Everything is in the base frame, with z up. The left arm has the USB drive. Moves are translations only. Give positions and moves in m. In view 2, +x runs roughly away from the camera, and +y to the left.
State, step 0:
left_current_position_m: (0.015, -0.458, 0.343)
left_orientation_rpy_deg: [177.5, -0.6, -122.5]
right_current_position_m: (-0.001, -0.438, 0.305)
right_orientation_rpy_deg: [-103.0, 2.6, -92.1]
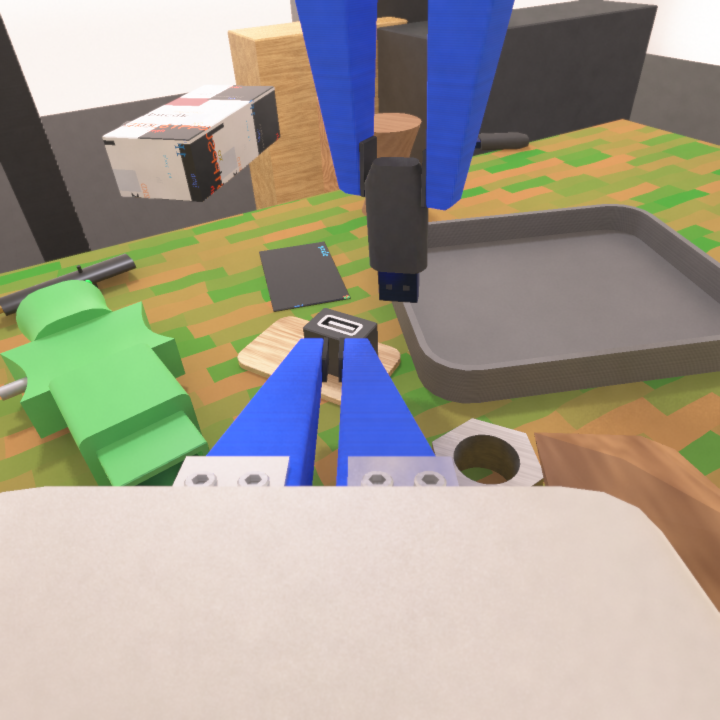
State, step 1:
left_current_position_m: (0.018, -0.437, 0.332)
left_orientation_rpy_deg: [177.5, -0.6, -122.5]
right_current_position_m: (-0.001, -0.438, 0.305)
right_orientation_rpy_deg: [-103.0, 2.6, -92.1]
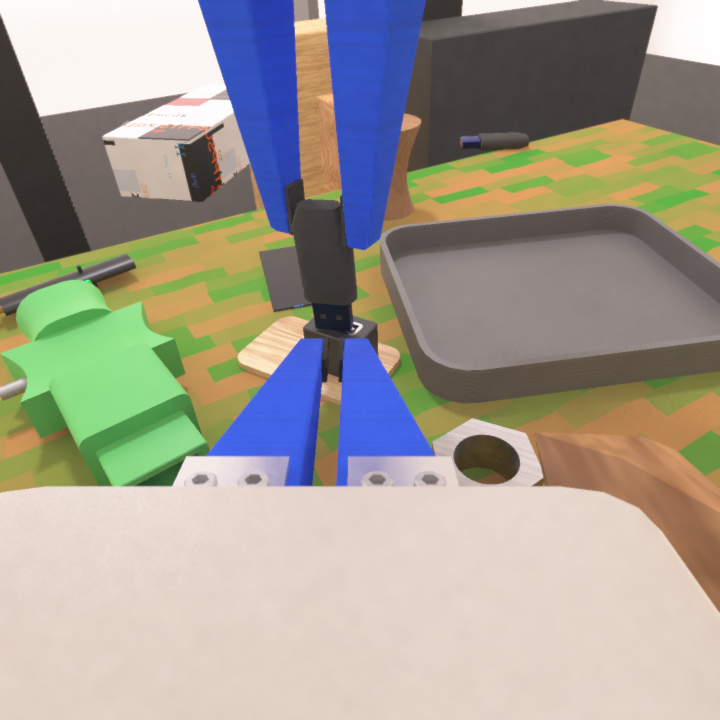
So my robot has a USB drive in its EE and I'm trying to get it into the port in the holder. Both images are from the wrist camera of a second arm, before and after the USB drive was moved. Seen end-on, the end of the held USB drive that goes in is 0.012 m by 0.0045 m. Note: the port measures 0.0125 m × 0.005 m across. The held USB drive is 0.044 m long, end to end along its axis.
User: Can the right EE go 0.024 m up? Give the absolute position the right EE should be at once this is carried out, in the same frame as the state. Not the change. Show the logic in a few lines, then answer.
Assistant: Now at (-0.001, -0.438, 0.305)
Move by (0.000, 0.000, 0.024)
x: -0.001 + 0.000 = -0.001
y: -0.438 + 0.000 = -0.438
z: 0.305 + 0.024 = 0.329
Answer: (-0.001, -0.438, 0.329)

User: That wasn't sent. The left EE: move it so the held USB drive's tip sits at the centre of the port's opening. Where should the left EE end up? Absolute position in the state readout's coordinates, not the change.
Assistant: (0.020, -0.439, 0.331)
